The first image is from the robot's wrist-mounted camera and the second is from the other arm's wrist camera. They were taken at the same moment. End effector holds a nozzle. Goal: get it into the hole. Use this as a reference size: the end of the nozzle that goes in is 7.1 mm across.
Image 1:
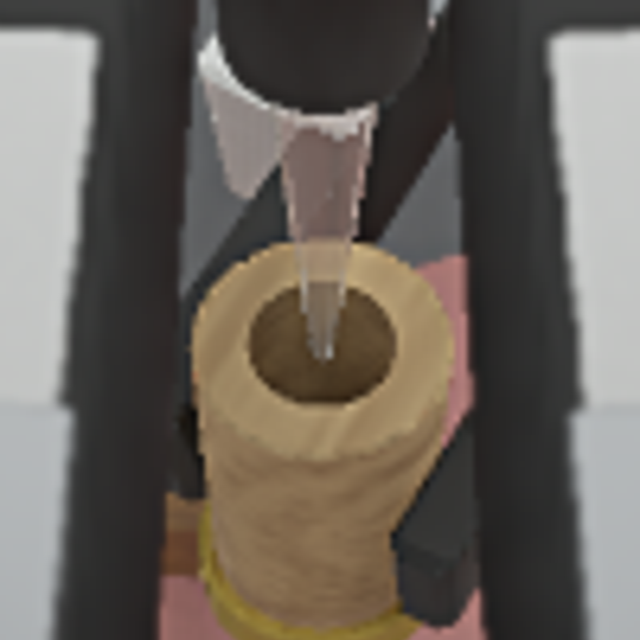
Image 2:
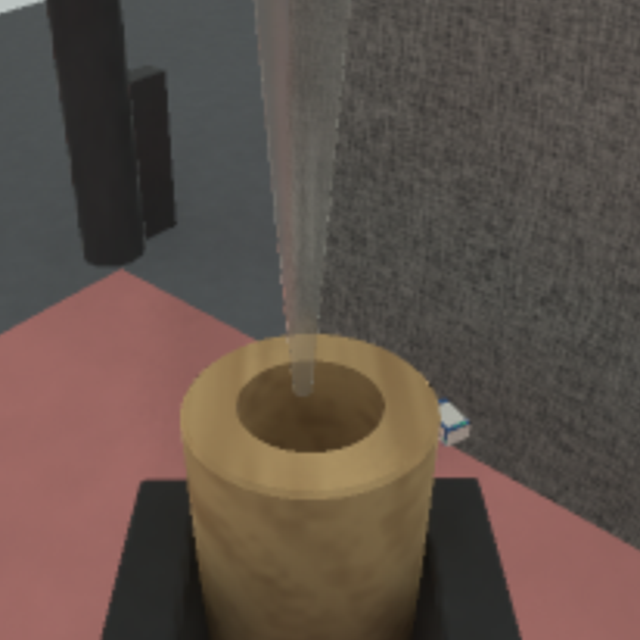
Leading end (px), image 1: [322, 353]
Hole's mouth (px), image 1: [322, 343]
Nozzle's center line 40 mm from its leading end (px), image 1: [323, 26]
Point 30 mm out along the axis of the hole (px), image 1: [323, 117]
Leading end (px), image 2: [302, 390]
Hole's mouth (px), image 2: [310, 403]
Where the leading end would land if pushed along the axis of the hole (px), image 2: [302, 396]
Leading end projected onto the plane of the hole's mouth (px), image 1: [322, 356]
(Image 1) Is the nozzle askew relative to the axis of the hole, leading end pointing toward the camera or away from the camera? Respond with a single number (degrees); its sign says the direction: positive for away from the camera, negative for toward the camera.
0.0
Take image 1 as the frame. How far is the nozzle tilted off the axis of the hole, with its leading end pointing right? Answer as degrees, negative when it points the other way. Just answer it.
0.0
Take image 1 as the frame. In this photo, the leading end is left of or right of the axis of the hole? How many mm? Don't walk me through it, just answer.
0.0 mm
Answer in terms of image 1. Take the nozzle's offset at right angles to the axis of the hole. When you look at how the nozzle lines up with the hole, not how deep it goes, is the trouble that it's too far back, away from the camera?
No
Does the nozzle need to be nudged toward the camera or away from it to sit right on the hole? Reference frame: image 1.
Away from it
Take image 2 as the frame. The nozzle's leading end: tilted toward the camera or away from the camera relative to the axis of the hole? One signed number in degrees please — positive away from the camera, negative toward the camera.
-0.1
